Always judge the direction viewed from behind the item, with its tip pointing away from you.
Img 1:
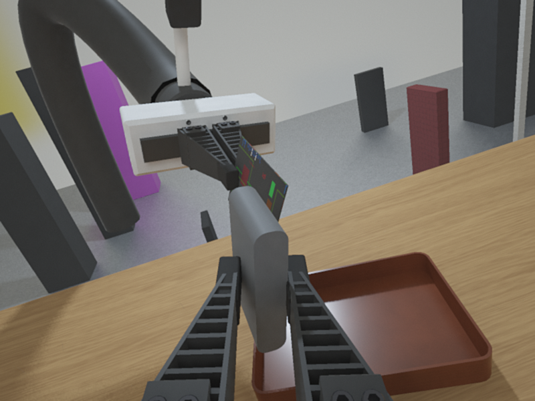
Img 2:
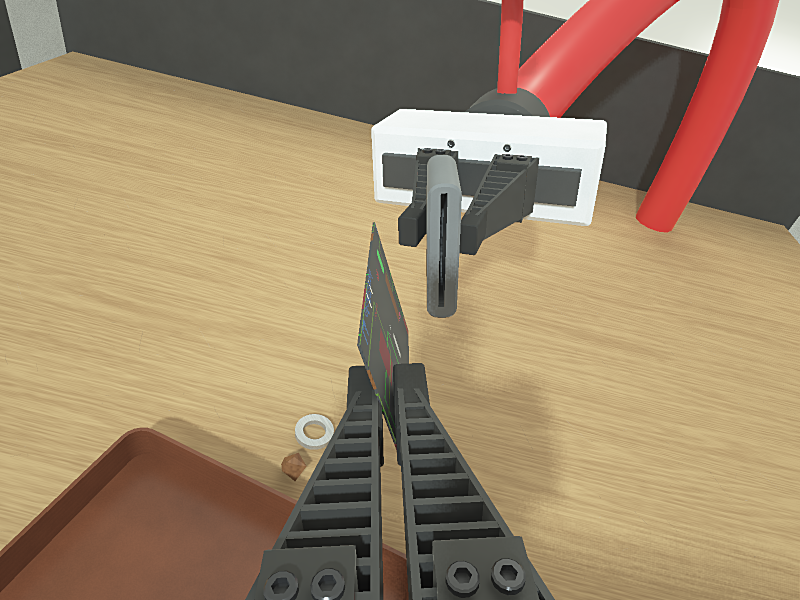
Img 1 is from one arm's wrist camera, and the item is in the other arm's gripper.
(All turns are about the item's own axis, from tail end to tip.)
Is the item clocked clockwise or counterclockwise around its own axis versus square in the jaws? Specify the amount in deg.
counterclockwise, 13.8 degrees
